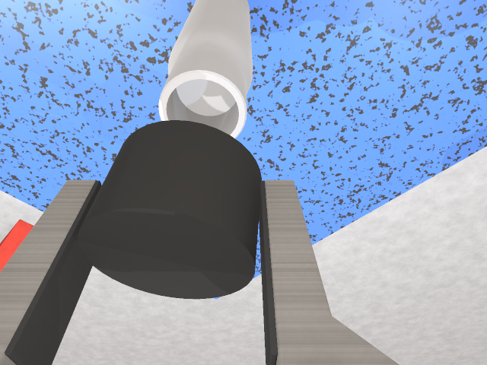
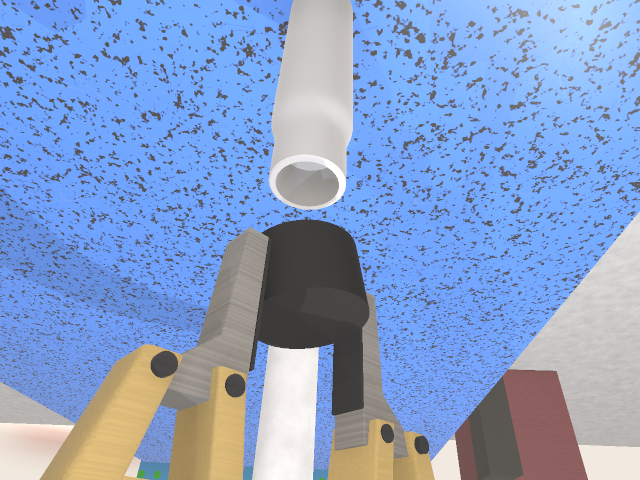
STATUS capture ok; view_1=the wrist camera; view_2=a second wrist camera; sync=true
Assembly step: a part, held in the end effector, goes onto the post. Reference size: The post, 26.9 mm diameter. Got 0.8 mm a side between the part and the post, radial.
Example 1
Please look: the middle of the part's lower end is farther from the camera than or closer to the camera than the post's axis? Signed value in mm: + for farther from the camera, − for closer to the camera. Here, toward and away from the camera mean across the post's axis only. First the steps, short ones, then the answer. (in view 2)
View 2: leading end at (301, 255), post at (307, 185)
View 1: leading end at (191, 176), post at (202, 113)
Let g be the gap along the axis, d the offset away from view 2's camera, and s the offset to the right in view 2
s ≈ 0.2 mm
In view 2 it looks 21.3 mm out along the axis: 0.72 g + 0.7 d = 21.3
In view 1 it looks 14.9 mm out along the axis: 0.49 g - 0.53 d + 0.69 s = 14.9
Solving: g = 29.8 mm, d = -0.3 mm
Answer: -0.3

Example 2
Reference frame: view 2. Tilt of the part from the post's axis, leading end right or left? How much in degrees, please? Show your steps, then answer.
Leading end at (301, 255)
20 mm back along its center line: (307, 313)
If it were straight, that would be at (296, 315)
The difference has a component of 11.0 px right
At about 3.63 px/mm, that's 11.0 / 3.63 = 3.0 mm
Its tail end leans asin(3.0 / 20) = 9° that way, so its leading end points left
Answer: Left, 9°

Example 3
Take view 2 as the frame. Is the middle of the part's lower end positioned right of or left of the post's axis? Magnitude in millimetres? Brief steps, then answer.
Leading end at (301, 255), post at (307, 185)
Gap along the axis ≈ 29.9 mm
Pushed straight on, it lands at (307, 184)
Its miss has a component of 0.5 px right
Scale that way ≈ 2.9 px/mm
Offset = 0.5 / 2.9 = 0.2 mm
Answer: Right, 0.2 mm

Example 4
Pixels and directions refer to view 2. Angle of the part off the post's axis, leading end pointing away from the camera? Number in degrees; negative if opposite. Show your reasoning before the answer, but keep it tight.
Leading end at (301, 255)
20 mm back along its center line: (307, 313)
If it were straight, that would be at (296, 315)
The difference has a component of 1.6 px closer to the camera
At about 1.69 px/mm, that's 1.6 / 1.69 = 0.9 mm
Its tail end leans asin(0.9 / 20) = 3° that way, so its leading end points farther from the camera
Answer: 3
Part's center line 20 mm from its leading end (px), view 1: (170, 251)
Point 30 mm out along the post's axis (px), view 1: (190, 176)
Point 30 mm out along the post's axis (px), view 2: (301, 256)
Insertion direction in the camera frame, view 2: [0.04, -0.80, 0.60]
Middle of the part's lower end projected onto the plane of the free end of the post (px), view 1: (202, 114)
